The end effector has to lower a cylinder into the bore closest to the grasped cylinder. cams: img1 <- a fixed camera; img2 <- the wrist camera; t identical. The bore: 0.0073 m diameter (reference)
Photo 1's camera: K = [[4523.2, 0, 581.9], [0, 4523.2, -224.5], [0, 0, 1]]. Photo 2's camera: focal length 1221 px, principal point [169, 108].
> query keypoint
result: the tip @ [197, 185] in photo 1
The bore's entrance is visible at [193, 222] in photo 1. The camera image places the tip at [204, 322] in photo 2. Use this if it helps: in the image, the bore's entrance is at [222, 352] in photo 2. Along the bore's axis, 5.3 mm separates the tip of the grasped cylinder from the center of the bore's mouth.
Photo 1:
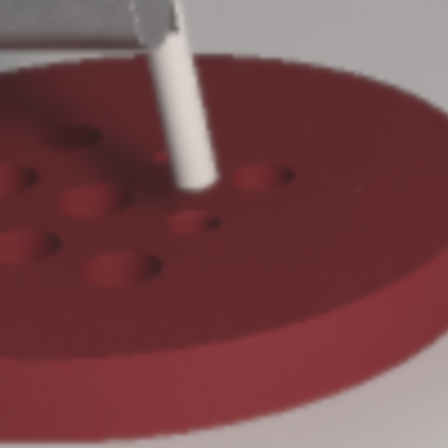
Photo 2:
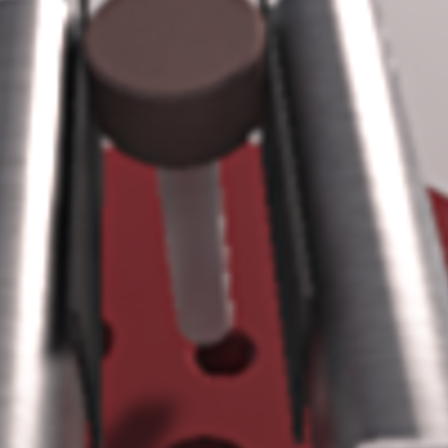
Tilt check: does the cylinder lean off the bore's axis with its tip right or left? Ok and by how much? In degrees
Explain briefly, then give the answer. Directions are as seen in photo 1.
Tip at [197, 185]
20 mm back along its center line: [171, 61]
If it were straight, that would be at [188, 63]
The difference has a component of 16.9 px left
At about 6.62 px/mm, that's 16.9 / 6.62 = 2.6 mm
Its tail end leans asin(2.6 / 20) = 7° that way, so its tip points right
Final answer: Right, 7 degrees
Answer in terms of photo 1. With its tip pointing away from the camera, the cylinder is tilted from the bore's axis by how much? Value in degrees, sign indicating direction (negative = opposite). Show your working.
If it were straight, the cylinder would be seen about 67° from end-on
It's seen about 73° from end-on
Its tail end leans 73 - 67 = 6° away from the camera, so its tip points towards the camera
Final answer: -6
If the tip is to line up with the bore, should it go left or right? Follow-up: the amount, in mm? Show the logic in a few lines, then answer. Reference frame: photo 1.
Tip at [197, 185], bore at [193, 222]
Gap along the axis ≈ 5.3 mm
Pushed straight in, it lands at [199, 216]
Its miss has a component of 6.8 px right
Scale that way ≈ 6.56 px/mm
Offset = 6.8 / 6.56 = 1.0 mm
Final answer: Left, 1.0 mm
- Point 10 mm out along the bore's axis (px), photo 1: [188, 162]
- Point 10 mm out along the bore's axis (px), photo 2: [220, 295]
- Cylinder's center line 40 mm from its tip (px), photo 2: [180, 97]
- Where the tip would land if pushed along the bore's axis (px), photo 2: [205, 352]
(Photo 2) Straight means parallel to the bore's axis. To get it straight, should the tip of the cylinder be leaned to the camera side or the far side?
Lean it 9° to the camera side.
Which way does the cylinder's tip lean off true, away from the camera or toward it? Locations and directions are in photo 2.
Away
